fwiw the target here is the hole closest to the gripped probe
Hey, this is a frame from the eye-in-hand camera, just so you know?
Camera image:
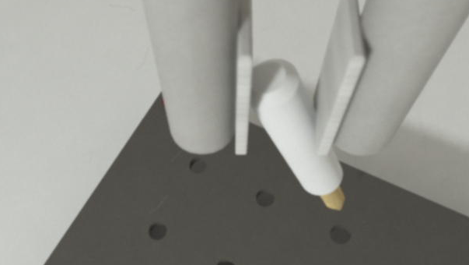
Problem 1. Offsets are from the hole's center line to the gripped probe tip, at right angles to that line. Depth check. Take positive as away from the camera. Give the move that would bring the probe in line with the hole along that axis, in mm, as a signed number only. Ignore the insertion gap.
-5.1

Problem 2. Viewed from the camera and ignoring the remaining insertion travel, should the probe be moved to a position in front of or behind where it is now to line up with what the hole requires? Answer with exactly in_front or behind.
in_front

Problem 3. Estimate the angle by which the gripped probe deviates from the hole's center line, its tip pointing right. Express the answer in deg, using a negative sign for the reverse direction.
+12

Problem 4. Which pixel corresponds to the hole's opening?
[340, 234]

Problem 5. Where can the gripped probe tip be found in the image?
[339, 208]

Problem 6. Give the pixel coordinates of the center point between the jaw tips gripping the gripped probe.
[280, 125]

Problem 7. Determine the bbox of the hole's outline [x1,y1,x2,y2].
[329, 224, 350, 244]

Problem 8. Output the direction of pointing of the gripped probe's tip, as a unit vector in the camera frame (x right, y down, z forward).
[0.38, 0.45, 0.81]

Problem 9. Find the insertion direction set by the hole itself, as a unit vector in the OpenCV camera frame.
[0.18, 0.46, 0.87]

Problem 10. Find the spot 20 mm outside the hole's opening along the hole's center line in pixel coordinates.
[342, 213]

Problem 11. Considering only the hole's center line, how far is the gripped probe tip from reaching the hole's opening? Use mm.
8.8 mm

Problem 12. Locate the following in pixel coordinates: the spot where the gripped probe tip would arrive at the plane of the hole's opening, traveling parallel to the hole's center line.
[338, 217]

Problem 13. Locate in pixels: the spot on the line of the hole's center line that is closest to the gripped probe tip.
[341, 225]

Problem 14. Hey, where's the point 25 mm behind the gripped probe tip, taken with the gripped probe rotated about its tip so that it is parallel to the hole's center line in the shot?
[342, 176]
